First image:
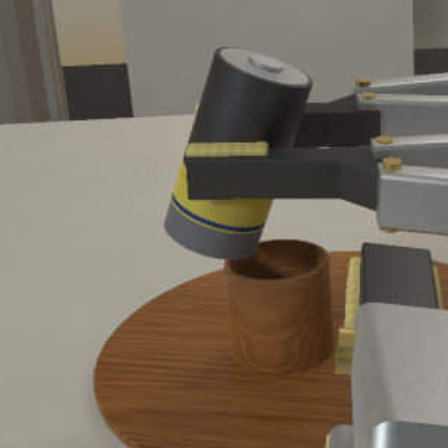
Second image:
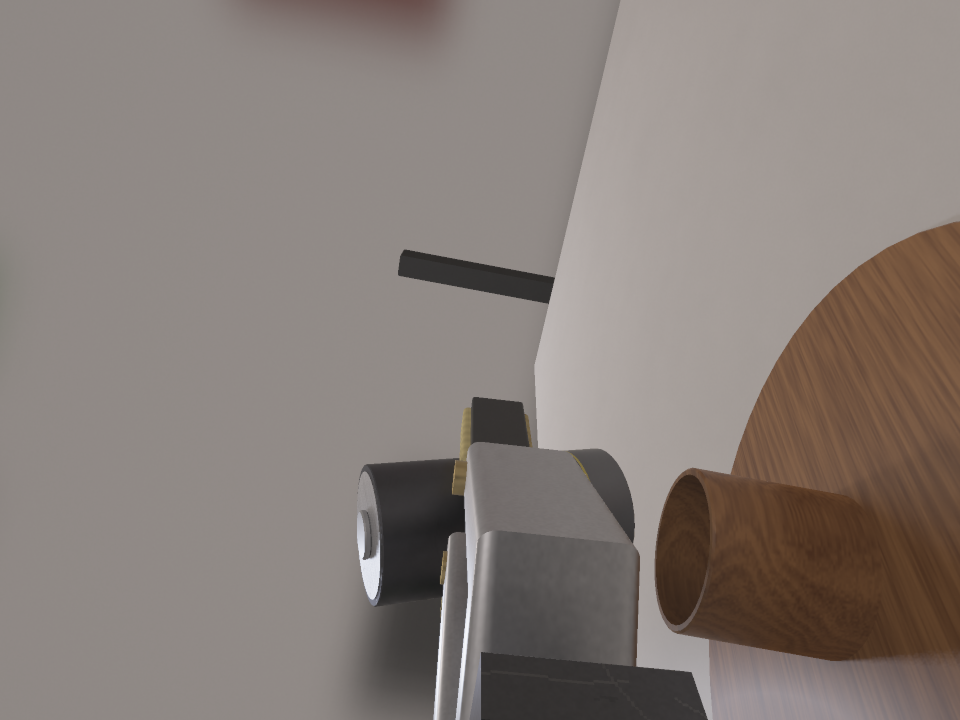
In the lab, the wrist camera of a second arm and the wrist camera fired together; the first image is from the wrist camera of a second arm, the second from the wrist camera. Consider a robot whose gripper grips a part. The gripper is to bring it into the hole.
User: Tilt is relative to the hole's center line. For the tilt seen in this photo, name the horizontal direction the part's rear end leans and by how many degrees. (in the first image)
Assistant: Right, 21.0°

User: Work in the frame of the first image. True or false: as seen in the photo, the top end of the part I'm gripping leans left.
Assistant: False

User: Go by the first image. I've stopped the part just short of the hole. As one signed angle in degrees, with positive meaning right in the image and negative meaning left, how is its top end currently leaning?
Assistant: 21.0°

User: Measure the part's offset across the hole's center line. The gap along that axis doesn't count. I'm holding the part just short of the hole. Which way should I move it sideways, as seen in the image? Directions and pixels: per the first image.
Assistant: Right.

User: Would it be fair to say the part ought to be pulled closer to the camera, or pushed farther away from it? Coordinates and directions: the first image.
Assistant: pushed

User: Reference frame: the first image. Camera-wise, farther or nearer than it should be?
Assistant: Nearer

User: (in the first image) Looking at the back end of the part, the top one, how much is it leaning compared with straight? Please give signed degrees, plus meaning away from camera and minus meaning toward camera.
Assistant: -4.2°
